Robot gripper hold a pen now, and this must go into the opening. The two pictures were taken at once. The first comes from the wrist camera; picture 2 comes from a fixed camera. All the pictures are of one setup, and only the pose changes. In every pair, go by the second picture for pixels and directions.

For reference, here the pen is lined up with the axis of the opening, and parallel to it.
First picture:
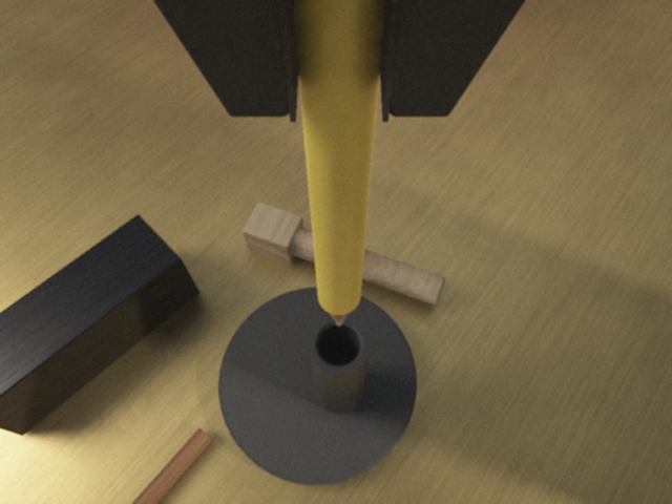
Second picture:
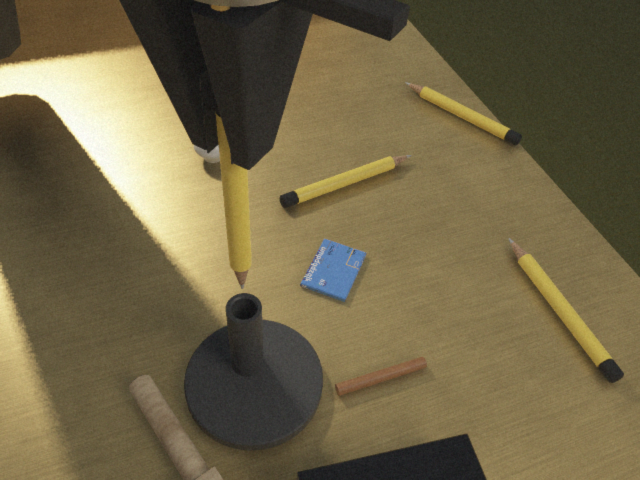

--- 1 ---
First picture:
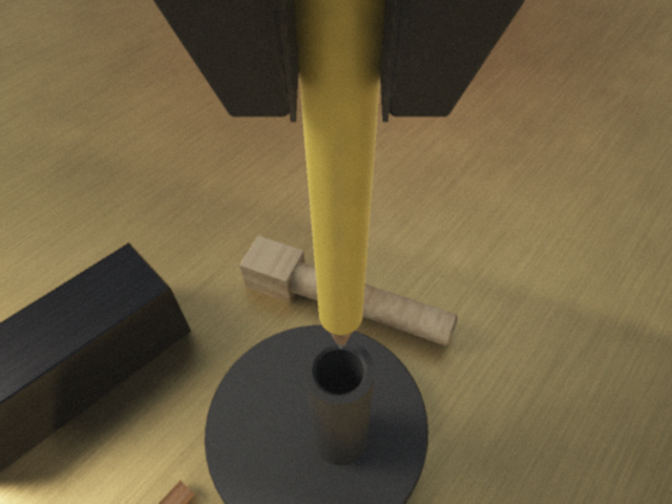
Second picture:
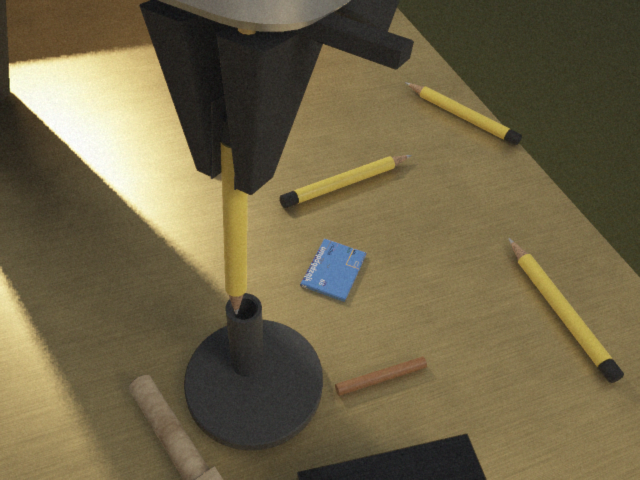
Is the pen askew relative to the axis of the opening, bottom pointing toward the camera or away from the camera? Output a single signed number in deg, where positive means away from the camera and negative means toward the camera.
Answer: -3.4

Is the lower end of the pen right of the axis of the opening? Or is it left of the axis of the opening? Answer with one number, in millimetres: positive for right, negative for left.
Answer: -3.7

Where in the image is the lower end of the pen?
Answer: x=236, y=313

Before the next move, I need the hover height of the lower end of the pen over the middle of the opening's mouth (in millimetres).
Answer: 1.7 mm

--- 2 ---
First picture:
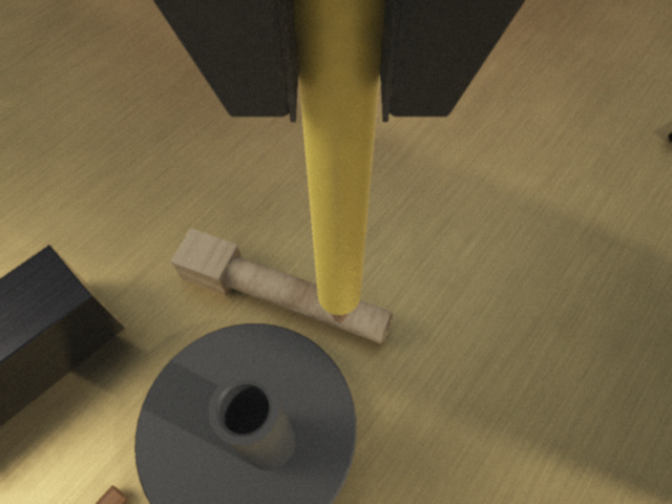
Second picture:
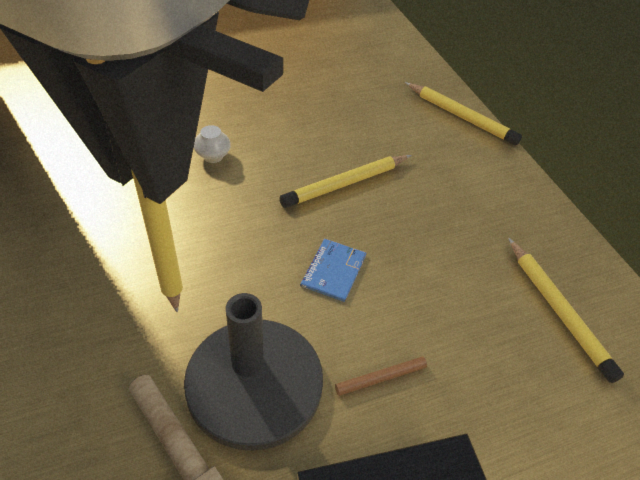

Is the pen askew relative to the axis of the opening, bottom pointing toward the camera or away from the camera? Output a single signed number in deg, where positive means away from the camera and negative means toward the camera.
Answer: 0.0

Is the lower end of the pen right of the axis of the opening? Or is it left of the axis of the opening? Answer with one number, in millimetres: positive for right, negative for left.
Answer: -31.2

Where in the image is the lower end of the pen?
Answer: x=177, y=311

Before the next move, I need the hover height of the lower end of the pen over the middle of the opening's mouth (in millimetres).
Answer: 3.4 mm

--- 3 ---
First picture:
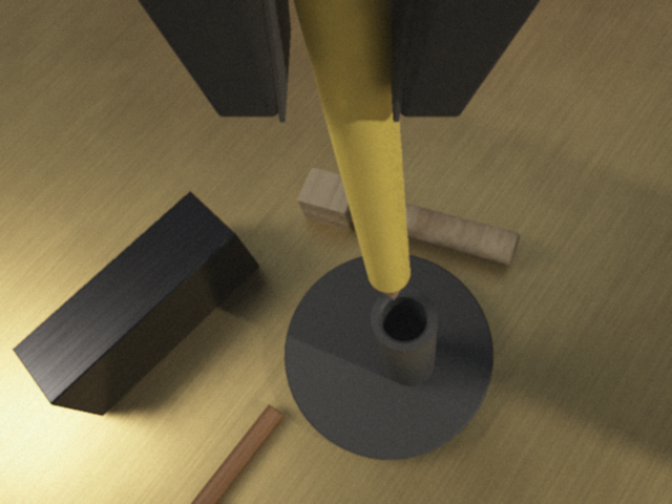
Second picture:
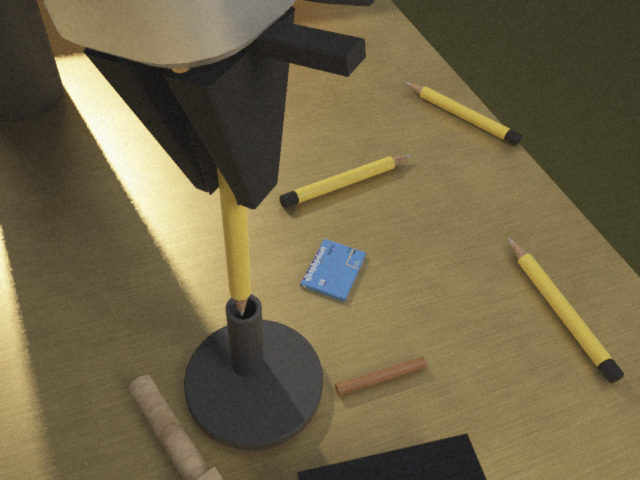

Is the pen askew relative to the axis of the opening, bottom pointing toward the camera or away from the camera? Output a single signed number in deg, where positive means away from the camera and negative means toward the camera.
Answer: 0.0

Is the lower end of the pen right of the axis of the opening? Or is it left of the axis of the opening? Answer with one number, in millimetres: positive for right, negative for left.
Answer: -1.1

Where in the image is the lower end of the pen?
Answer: x=241, y=314

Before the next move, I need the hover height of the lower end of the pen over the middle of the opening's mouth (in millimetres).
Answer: 2.1 mm

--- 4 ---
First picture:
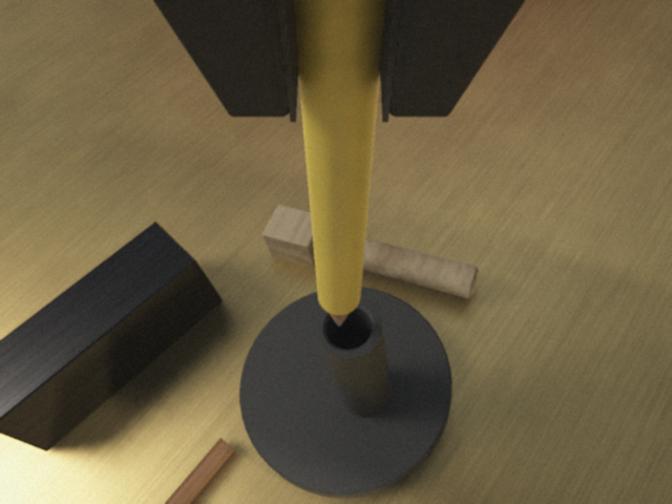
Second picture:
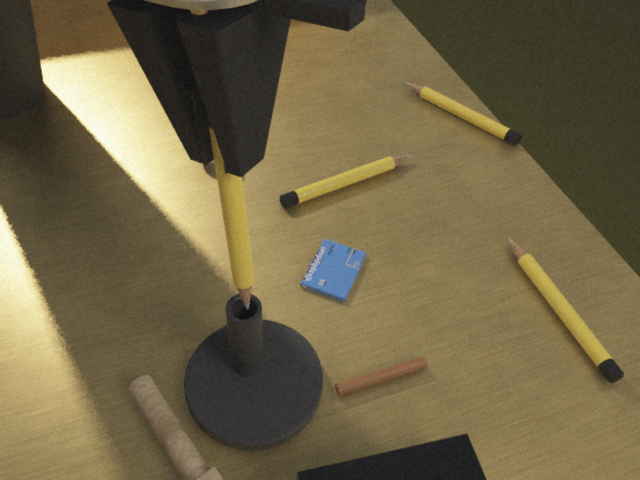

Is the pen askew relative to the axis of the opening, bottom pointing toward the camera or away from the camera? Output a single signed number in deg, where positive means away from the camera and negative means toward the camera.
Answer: -8.3

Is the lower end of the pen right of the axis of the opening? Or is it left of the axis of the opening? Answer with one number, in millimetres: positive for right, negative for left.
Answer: +1.7

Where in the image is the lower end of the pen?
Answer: x=247, y=308

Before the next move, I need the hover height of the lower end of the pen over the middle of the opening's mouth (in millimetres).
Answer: 1.4 mm
